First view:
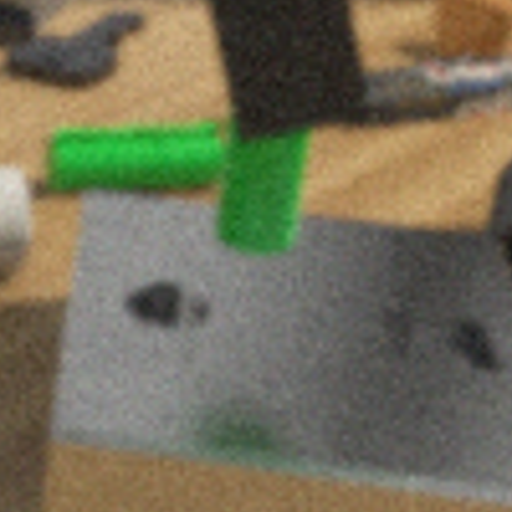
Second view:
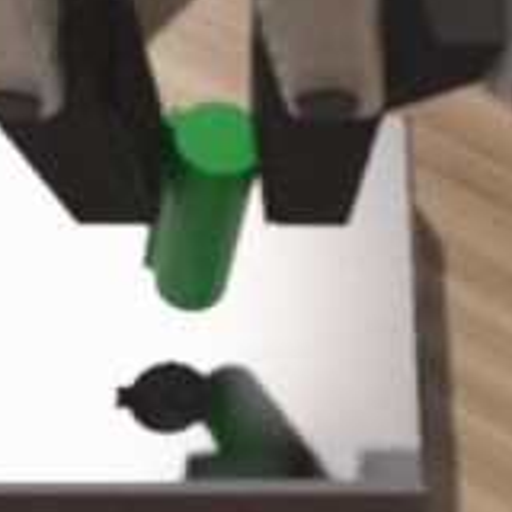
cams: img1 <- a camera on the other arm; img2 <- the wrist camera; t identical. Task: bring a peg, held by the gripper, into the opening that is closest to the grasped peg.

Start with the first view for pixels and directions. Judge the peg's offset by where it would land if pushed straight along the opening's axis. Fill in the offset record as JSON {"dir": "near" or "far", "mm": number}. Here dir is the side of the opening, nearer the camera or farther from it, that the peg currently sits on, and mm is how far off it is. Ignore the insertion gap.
{"dir": "near", "mm": 2}
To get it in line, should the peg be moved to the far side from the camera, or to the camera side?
To the far side from the camera, 2 mm.
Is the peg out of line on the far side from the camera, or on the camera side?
On the camera side, 2 mm.
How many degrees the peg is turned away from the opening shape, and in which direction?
20.5° clockwise
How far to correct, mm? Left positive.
8 mm
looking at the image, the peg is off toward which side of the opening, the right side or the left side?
the right side
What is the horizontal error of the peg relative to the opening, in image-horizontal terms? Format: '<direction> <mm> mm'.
right 8 mm
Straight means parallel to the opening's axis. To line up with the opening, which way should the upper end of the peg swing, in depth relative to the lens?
Away from the lens
